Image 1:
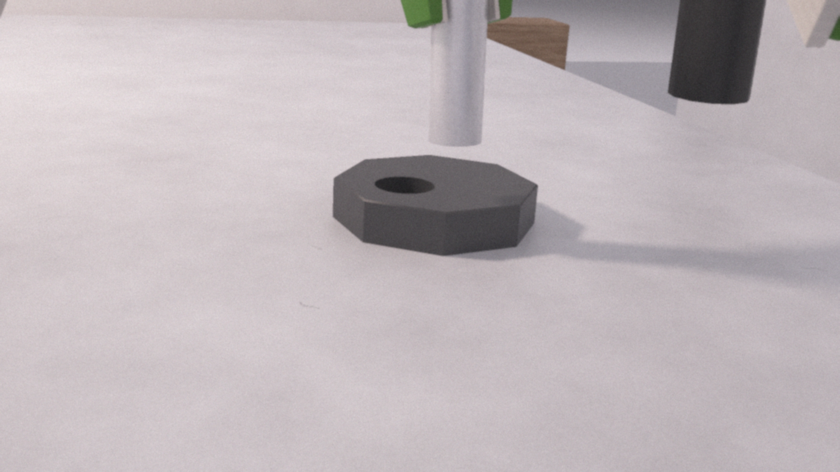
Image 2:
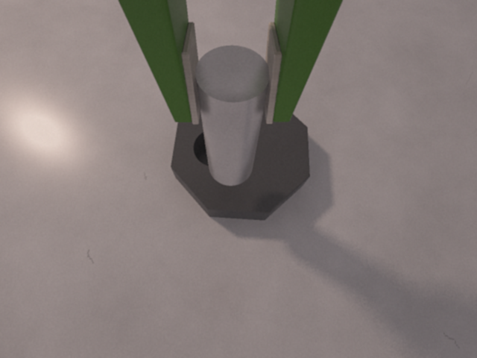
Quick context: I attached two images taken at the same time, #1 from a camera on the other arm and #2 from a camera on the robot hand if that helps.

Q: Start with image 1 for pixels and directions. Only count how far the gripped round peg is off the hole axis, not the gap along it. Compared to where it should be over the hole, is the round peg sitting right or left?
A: right
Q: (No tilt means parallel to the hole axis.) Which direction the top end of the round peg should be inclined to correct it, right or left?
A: It should be inclined to the right.
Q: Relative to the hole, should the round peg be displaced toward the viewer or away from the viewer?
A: Away from the viewer
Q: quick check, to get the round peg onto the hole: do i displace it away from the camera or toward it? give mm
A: away from the camera, 12.3 mm
